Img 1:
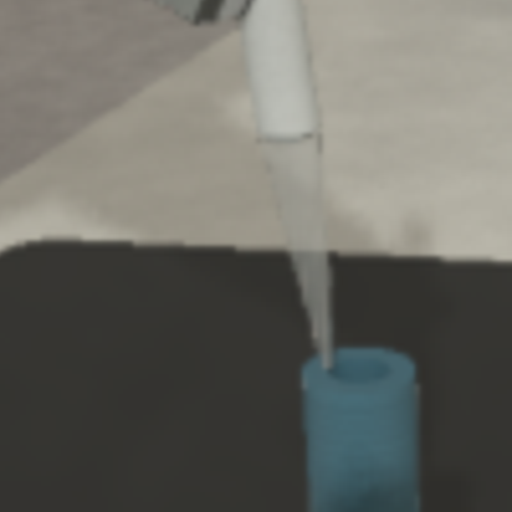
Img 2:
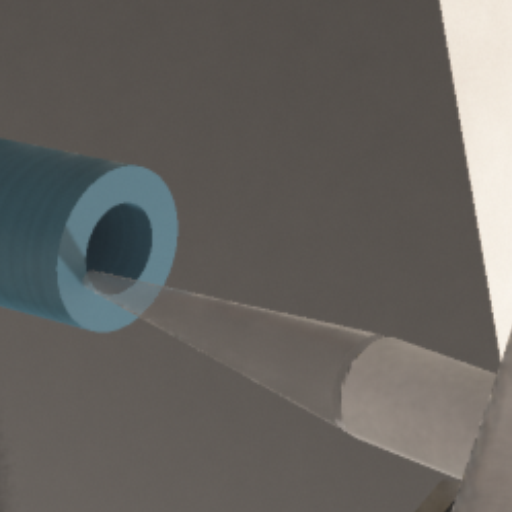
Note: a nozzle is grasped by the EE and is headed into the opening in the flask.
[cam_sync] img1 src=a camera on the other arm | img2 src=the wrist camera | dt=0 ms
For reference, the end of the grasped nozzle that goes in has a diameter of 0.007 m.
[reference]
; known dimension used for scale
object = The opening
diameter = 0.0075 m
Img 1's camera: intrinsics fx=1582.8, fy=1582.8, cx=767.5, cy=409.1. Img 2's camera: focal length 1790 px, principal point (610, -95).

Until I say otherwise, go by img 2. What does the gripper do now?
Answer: Swing the nozzle's back end 5° toward the top of the picture and 3° to the far side, pivoting on its tip. Move the nozzle 3 mm toward the top of the picture and 3 mm to the far side. Then guide it straight in.
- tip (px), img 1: (328, 366)
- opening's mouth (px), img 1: (359, 370)
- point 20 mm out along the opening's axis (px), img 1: (353, 216)
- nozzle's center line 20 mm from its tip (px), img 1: (303, 212)
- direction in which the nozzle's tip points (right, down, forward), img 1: [0.02, 0.89, 0.46]
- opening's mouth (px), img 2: (119, 248)
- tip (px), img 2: (90, 279)
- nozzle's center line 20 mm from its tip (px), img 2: (271, 347)
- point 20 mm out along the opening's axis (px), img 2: (315, 294)
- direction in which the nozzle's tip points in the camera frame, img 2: [-0.82, -0.14, 0.55]
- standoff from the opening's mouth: 0 mm
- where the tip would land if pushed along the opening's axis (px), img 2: (88, 278)
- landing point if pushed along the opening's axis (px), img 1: (328, 368)
